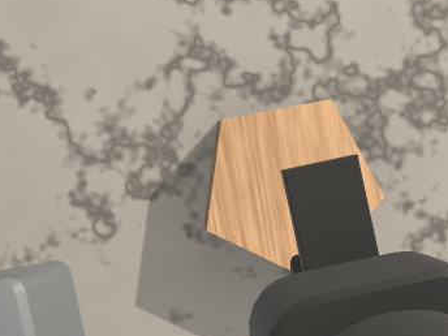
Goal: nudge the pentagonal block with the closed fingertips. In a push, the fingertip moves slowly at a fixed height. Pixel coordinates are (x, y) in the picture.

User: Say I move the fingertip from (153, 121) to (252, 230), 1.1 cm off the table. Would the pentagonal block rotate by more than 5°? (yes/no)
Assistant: yes
